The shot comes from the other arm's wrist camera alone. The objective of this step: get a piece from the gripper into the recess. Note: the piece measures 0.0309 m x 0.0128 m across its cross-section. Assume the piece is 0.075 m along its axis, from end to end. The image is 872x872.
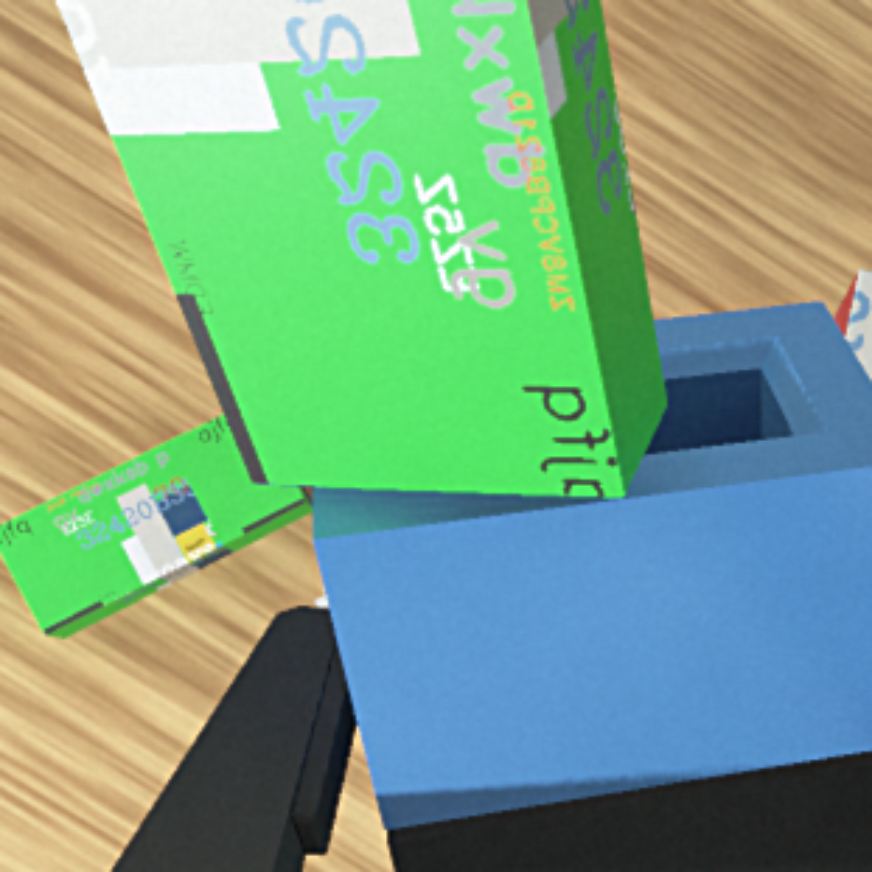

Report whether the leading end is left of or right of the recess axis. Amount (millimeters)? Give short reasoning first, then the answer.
Leading end at x=462, y=448, recess at x=598, y=405
Gap along the axis ≈ 1.8 mm
Pushed straight in, it lands at x=465, y=467
Its miss has a component of 139.5 px left
Scale that way ≈ 12.12 px/mm
Offset = 139.5 / 12.12 = 11.5 mm
=> 11.5 mm left
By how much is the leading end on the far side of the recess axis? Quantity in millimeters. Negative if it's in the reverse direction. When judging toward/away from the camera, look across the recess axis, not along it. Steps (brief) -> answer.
Leading end at x=462, y=448, recess at x=598, y=405
Gap along the axis ≈ 1.8 mm
Pushed straight in, it lands at x=465, y=467
Its miss has a component of 48.9 px closer to the camera
Scale that way ≈ 6.18 px/mm
Offset = 48.9 / 6.18 = 7.9 mm
=> -7.9
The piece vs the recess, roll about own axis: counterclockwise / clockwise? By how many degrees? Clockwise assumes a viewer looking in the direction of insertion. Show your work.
Across its leading end, its midline runs from x=293, y=443 to x=642, y=452
Matched to the recess, that would run from x=274, y=488 to x=646, y=408
So it's rolled about 25° clockwise
=> 25° clockwise
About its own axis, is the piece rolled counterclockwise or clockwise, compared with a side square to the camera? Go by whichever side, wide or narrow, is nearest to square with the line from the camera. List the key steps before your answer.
Across its leading end, its midline runs from x=293, y=443 to x=642, y=452
Square to the camera, that would run from x=274, y=495 to x=643, y=402
So it's rolled about 29° clockwise
=> clockwise
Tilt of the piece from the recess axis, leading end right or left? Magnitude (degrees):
6° right
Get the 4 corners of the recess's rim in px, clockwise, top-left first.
x=407, y=389, x=760, y=348, x=798, y=422, x=415, y=470
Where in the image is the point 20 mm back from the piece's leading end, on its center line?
x=394, y=207
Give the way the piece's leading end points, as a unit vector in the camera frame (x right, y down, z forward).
[0.12, 0.75, 0.65]
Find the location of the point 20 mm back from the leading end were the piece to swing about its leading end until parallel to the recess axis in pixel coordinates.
x=424, y=203
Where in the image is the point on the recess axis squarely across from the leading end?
x=597, y=386
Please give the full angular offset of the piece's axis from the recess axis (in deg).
6
